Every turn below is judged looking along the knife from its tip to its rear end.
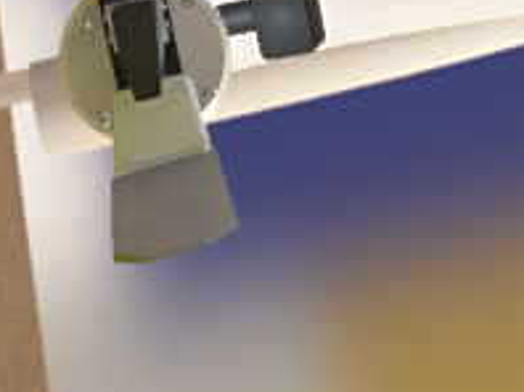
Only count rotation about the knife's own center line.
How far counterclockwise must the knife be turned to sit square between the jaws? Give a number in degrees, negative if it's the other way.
-2.9
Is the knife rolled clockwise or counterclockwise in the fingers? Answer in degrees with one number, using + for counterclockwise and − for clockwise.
2.9
